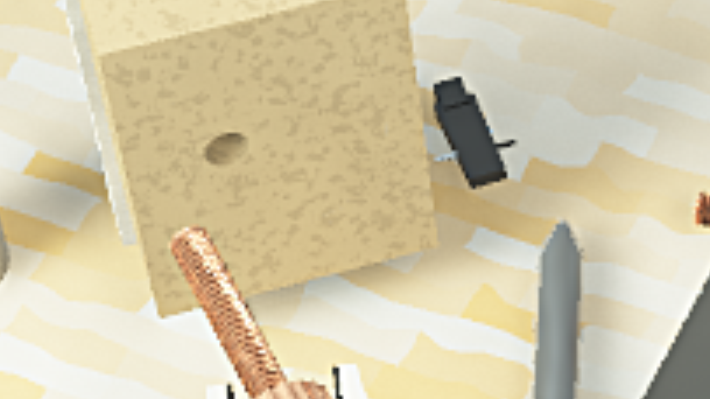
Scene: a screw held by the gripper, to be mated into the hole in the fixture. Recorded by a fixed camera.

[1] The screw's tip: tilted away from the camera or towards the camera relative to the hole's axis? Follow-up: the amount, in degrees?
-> towards, 0.7°

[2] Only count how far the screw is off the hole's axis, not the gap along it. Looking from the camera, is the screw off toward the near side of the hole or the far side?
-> Near side

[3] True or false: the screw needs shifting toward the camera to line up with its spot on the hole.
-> False

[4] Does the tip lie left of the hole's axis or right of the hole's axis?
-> left

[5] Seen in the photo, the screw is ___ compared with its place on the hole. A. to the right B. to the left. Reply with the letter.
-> B

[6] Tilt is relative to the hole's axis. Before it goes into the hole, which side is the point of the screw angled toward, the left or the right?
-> It's angled toward the left.

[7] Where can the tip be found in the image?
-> (188, 239)

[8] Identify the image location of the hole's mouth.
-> (227, 149)

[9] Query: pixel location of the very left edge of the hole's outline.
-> (204, 156)

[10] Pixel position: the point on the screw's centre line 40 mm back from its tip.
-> (265, 384)

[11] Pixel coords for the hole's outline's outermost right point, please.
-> (250, 143)

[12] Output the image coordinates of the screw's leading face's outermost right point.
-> (206, 231)

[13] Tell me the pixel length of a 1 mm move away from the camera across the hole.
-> 3.3

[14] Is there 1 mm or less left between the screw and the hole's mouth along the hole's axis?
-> no

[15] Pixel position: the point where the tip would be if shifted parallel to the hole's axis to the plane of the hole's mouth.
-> (157, 134)

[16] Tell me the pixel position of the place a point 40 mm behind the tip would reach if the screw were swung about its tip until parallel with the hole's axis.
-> (234, 394)
